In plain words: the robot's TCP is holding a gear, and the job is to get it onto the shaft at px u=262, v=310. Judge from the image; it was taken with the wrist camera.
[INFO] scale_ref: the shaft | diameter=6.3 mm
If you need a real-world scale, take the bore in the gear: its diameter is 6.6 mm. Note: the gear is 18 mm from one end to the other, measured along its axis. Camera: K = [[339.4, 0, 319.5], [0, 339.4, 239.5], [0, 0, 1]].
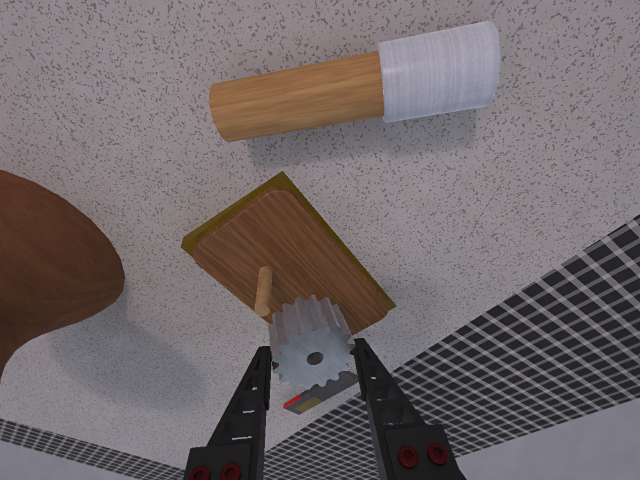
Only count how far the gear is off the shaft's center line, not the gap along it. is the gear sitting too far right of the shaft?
yes
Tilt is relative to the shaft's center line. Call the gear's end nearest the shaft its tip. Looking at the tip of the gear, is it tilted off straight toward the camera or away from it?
Away
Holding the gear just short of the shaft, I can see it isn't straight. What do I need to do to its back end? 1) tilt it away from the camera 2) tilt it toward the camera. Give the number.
1
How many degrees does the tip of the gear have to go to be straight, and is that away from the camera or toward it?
6°, toward the camera
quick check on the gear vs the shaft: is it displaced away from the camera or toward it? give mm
away from the camera, 6 mm
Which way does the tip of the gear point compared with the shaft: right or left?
Left
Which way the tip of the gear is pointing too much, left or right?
It points too much to the left.
